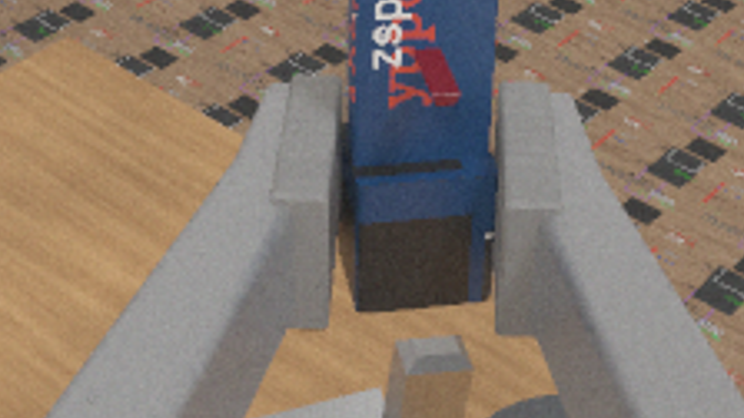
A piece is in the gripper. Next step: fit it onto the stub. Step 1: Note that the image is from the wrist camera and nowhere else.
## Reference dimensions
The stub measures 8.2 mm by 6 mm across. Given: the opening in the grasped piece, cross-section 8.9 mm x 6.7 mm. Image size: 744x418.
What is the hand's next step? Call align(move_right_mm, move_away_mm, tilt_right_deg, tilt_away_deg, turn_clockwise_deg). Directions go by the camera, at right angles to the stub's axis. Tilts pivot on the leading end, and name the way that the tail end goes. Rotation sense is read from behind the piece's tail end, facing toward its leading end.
align(4.0, 1.9, 6, -4, -3)
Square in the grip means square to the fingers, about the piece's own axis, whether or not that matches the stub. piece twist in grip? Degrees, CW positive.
-13°
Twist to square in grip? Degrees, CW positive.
+13°
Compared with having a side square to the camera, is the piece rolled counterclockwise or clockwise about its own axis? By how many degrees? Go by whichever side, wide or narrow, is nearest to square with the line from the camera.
13° counterclockwise
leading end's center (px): (413, 275)
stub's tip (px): (436, 345)
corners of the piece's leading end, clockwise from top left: (337, 248), (465, 237), (492, 303), (356, 316)
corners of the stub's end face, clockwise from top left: (411, 338), (453, 335), (460, 352), (417, 356)
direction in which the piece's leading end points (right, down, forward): [-0.03, 0.89, 0.46]
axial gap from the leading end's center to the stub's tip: 11.8 mm
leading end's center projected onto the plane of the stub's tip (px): (400, 350)
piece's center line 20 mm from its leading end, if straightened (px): (436, 132)
